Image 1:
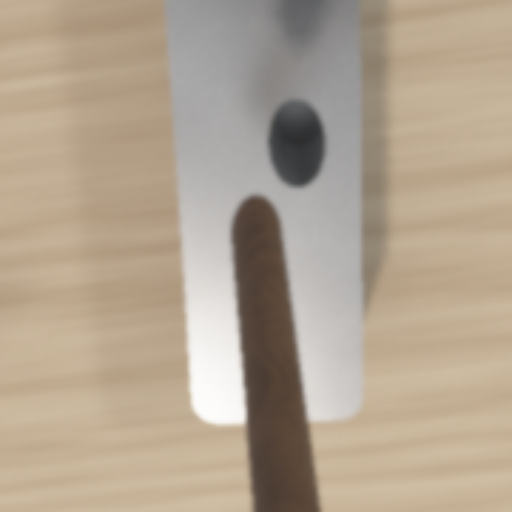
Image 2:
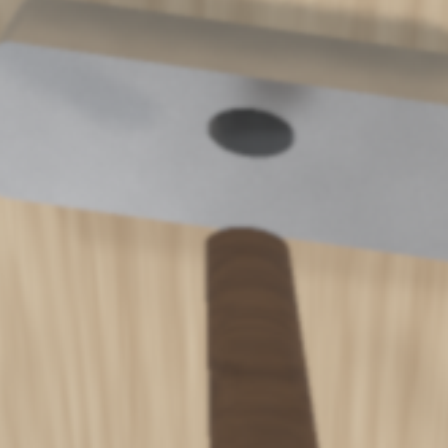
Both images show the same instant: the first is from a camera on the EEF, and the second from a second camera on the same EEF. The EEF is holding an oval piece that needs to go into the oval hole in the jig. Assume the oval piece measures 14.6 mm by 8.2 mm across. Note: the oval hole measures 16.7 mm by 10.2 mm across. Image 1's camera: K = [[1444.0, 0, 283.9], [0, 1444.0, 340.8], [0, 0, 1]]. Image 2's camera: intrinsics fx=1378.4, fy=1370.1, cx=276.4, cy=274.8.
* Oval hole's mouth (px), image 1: (296, 144)
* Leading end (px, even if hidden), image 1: (256, 234)
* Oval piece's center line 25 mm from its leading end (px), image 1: (265, 322)
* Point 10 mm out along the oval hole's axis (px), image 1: (296, 165)
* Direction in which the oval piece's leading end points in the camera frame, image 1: [-0.07, -0.57, 0.82]
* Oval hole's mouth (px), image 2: (251, 132)
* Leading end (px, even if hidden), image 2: (247, 247)
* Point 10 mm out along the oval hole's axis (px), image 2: (246, 156)
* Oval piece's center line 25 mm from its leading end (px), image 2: (253, 317)
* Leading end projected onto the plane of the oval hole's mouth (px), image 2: (260, 163)
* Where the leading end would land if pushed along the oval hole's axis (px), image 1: (262, 158)

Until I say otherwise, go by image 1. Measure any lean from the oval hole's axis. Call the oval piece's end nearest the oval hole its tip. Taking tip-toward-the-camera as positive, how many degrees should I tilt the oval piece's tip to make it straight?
-5.5 degrees

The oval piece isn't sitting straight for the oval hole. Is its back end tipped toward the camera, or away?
Away

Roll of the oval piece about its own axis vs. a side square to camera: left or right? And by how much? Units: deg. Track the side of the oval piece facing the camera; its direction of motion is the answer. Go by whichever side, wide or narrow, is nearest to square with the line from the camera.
4.8 degrees right

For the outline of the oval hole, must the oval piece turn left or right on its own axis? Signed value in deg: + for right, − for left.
-1.6

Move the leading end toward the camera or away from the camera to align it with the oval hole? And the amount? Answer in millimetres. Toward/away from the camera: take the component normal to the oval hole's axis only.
3 mm toward

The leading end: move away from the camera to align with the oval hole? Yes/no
No
